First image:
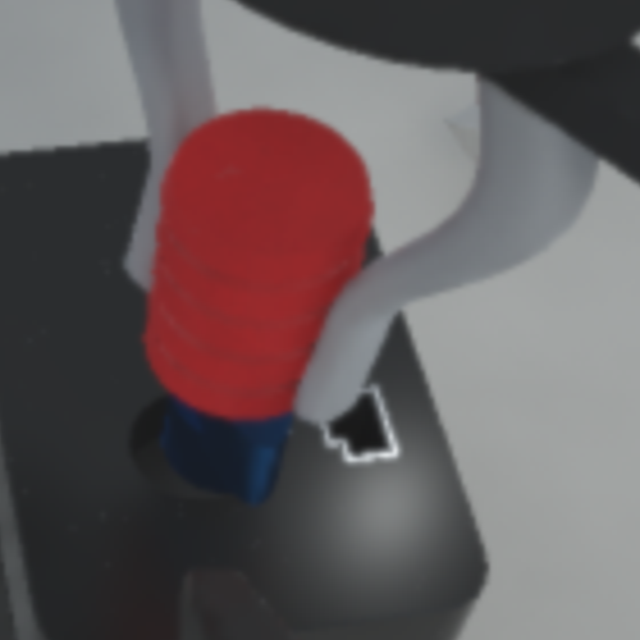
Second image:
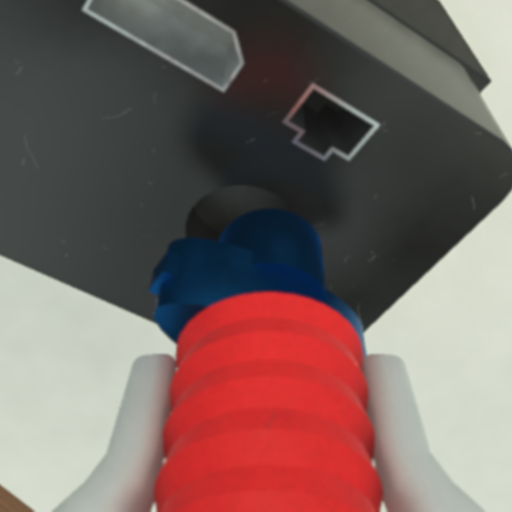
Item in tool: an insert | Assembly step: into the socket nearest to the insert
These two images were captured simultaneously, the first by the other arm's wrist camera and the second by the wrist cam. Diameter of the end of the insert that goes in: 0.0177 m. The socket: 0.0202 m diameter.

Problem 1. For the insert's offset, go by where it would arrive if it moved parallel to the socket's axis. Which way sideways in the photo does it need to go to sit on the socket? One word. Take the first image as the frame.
left
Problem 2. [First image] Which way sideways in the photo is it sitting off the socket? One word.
right
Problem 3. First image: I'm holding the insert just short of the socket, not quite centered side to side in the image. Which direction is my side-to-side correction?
Leftward.
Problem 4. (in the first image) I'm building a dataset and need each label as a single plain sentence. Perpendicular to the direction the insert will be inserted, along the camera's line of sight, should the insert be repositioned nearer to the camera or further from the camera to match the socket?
It should be repositioned further from the camera.
